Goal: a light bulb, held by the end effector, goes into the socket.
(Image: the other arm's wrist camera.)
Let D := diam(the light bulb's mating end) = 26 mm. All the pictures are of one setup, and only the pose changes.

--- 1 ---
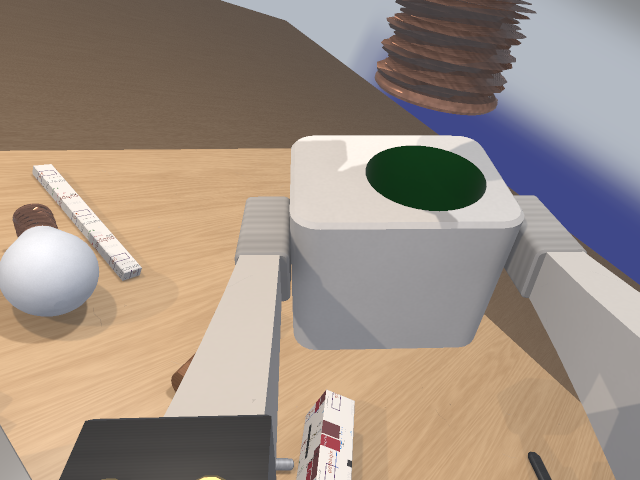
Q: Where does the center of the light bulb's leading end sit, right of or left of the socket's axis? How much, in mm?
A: left, 2 mm

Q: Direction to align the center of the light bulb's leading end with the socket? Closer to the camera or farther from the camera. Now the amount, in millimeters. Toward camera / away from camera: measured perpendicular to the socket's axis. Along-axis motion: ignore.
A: closer, 1 mm

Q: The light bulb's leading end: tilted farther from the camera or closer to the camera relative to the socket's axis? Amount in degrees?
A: closer, 7.8°
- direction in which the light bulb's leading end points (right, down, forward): [-0.16, 0.80, 0.57]
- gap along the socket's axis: 18 mm

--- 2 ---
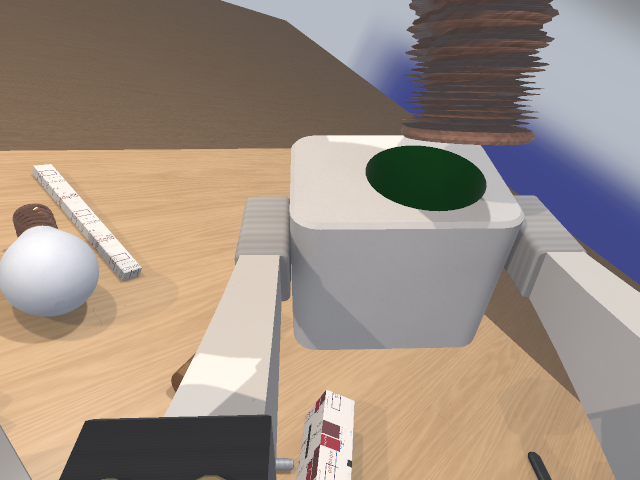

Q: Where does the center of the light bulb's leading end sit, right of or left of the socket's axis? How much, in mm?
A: right, 6 mm

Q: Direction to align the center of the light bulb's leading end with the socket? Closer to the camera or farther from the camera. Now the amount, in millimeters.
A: farther, 5 mm

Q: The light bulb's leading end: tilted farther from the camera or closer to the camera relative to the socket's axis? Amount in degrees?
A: closer, 21.6°
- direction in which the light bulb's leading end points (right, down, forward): [-0.02, 0.95, 0.32]
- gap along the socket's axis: 13 mm

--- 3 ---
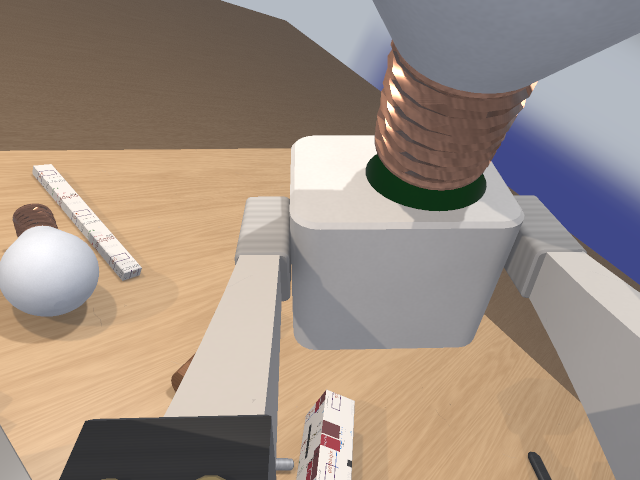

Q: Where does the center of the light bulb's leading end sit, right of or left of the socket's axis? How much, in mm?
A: 0 mm

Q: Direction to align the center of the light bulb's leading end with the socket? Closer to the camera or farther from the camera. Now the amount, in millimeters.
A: 0 mm

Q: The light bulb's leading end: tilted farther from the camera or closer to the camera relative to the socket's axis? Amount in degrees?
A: farther, 18.3°
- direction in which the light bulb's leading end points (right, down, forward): [-0.03, 0.49, 0.87]
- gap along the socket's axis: 7 mm

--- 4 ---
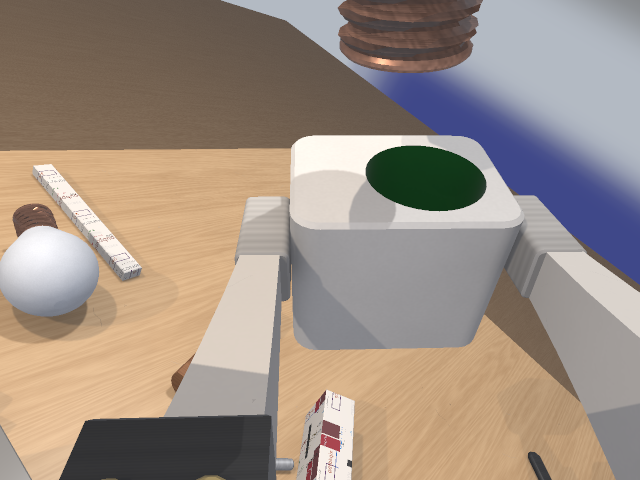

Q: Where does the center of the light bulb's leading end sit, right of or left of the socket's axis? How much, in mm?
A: left, 9 mm

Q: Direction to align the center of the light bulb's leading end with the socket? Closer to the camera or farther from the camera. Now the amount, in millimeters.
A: closer, 1 mm

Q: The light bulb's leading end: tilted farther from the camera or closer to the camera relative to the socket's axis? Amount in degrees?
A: farther, 0.9°
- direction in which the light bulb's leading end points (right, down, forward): [0.02, 0.75, 0.66]
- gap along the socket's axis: 26 mm

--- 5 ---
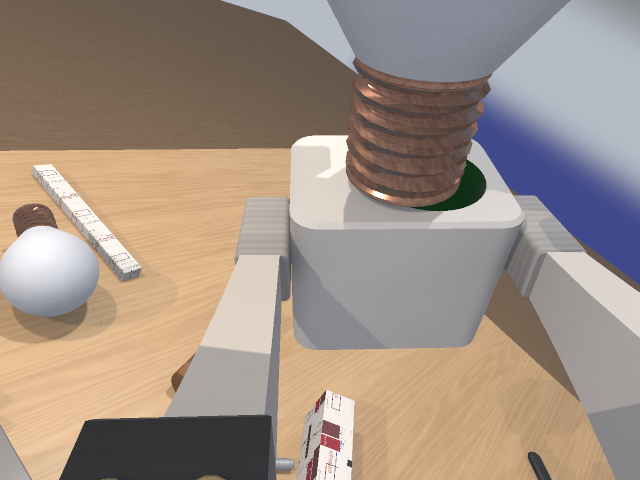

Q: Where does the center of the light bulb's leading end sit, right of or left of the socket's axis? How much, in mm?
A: left, 5 mm

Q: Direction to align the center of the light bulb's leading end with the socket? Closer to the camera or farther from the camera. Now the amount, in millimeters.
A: farther, 4 mm

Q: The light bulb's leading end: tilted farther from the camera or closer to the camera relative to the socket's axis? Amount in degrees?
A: farther, 0.3°
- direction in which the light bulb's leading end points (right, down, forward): [-0.03, 0.75, 0.67]
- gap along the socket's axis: 2 mm

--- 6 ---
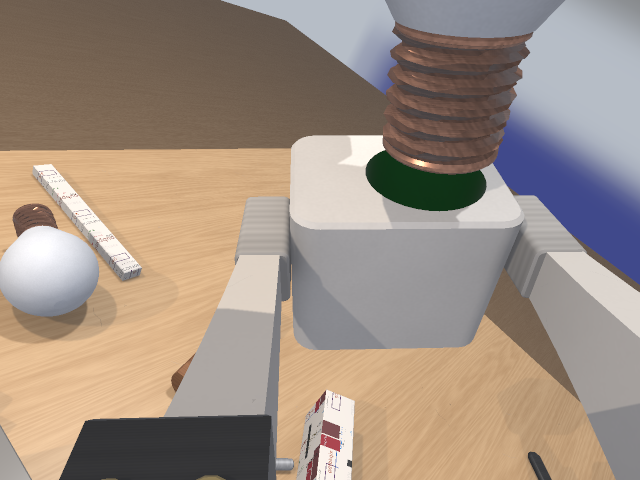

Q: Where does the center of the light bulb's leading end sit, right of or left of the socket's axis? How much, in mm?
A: right, 2 mm

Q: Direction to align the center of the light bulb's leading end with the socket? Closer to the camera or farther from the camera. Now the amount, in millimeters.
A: closer, 3 mm

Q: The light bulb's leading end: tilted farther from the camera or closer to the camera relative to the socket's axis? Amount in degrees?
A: closer, 2.4°
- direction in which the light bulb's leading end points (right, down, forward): [-0.01, 0.78, 0.62]
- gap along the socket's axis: 6 mm

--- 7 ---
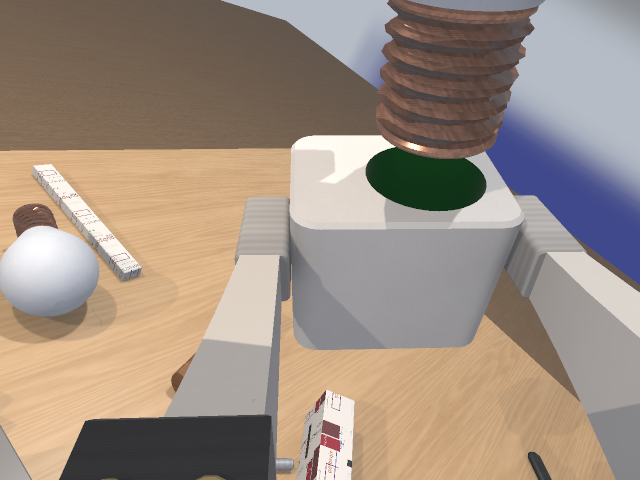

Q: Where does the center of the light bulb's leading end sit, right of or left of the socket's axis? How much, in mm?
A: 0 mm

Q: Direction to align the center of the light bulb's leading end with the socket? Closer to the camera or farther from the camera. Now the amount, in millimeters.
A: 0 mm

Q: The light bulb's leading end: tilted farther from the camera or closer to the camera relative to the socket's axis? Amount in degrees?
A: 0.0°
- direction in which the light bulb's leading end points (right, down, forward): [-0.02, 0.75, 0.66]
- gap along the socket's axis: 11 mm

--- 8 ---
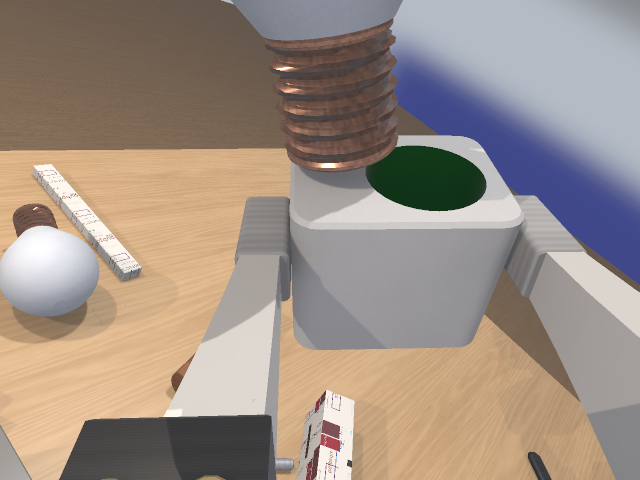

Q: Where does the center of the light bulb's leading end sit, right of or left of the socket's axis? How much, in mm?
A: left, 19 mm

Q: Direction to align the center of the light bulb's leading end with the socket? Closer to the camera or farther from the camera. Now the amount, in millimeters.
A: 0 mm

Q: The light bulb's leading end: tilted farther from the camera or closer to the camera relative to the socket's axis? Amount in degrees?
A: closer, 2.9°
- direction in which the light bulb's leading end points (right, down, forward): [0.14, 0.80, 0.59]
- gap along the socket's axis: 5 mm
